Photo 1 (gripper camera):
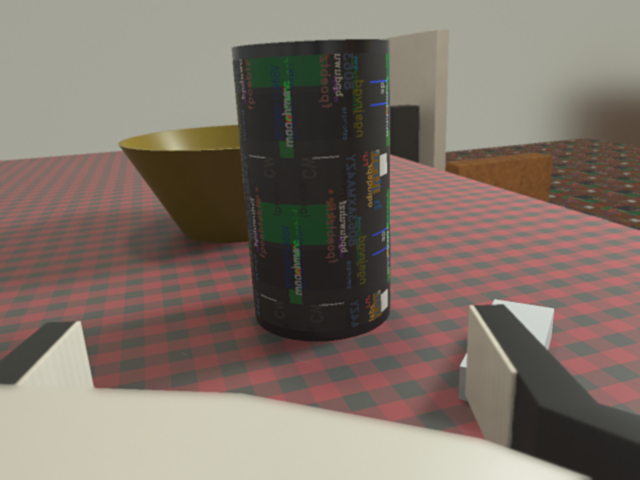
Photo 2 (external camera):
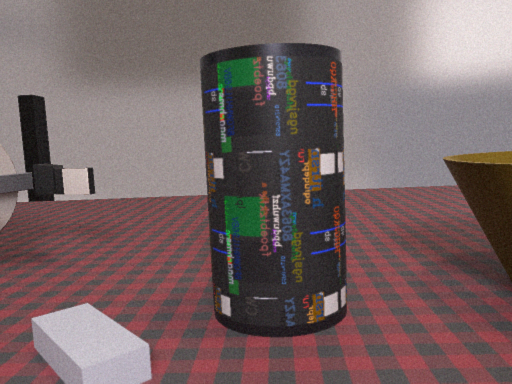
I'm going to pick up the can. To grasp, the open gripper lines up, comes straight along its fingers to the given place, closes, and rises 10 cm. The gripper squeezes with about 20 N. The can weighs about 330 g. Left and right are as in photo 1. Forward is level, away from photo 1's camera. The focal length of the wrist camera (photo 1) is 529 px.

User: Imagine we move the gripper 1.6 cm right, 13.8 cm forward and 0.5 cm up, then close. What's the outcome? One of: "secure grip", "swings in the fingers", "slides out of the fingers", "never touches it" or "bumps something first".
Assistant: bumps something first
